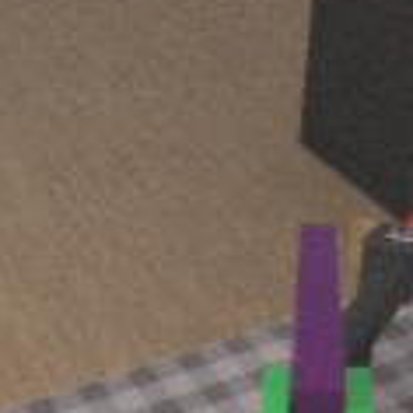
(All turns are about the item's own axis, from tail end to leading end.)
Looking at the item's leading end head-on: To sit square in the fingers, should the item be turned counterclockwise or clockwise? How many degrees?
5 degrees clockwise
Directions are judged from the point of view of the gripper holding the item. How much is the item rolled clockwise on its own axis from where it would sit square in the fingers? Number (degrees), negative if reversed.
5
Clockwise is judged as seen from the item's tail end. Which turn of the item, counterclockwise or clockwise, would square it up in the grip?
counterclockwise
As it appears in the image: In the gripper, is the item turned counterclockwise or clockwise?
clockwise
